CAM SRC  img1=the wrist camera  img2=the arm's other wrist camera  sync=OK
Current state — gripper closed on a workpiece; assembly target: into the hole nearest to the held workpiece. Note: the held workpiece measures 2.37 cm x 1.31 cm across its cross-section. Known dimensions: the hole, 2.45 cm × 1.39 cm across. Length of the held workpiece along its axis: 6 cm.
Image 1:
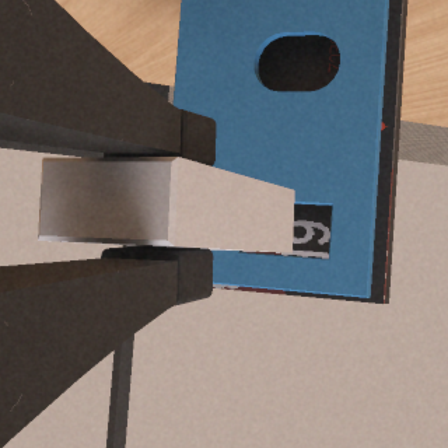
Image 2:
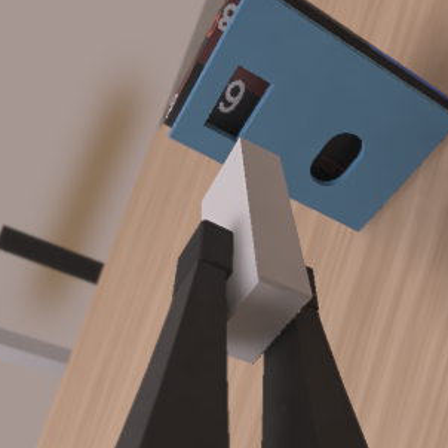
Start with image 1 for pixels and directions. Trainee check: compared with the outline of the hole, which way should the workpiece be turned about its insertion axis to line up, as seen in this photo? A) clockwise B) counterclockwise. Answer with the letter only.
A
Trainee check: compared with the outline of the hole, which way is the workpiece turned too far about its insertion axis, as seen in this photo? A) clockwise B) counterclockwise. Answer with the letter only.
B
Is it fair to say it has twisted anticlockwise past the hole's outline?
Yes
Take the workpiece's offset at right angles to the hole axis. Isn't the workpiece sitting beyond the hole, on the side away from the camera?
No
